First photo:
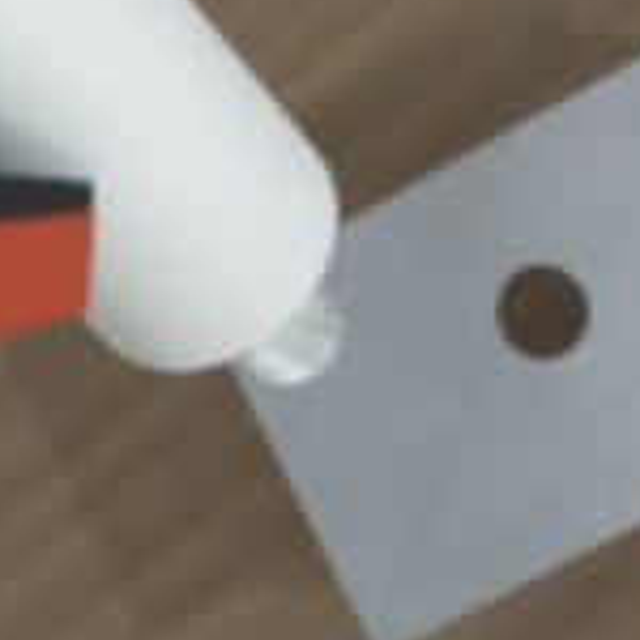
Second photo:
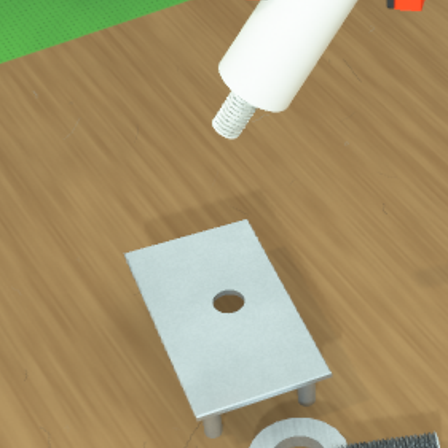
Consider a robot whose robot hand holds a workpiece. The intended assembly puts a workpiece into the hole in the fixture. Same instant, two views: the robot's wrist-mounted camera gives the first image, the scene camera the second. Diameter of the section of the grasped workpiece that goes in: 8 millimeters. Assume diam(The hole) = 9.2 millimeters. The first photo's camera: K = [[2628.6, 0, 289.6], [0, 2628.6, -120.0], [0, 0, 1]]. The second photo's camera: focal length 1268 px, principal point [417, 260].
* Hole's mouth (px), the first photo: [542, 312]
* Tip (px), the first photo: [294, 340]
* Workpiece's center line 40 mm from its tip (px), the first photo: [50, 64]
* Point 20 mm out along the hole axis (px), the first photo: [497, 326]
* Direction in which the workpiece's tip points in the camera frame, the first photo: [0.40, 0.58, 0.71]
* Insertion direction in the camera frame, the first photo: [0.29, 0.09, 0.95]
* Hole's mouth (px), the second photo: [228, 301]
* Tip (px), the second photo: [225, 129]
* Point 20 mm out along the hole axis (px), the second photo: [224, 252]
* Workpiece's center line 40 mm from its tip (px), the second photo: [303, 10]
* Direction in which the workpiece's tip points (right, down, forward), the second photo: [-0.55, 0.68, 0.49]
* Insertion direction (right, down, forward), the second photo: [-0.05, 0.70, 0.71]
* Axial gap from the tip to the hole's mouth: 57.9 mm
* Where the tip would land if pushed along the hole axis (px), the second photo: [237, 282]
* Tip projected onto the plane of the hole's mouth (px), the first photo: [465, 297]

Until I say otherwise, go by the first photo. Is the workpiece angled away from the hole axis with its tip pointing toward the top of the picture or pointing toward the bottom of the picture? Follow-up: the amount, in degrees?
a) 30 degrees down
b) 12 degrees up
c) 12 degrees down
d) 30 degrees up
a

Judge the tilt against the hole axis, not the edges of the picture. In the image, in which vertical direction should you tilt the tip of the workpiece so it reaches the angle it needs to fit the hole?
Up

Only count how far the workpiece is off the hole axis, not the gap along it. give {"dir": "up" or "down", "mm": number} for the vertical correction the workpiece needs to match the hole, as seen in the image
{"dir": "down", "mm": 1.3}

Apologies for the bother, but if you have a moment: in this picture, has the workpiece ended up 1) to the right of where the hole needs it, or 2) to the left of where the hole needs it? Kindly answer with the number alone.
2

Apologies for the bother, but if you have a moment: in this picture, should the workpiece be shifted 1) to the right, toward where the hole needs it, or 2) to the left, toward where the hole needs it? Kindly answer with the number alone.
1
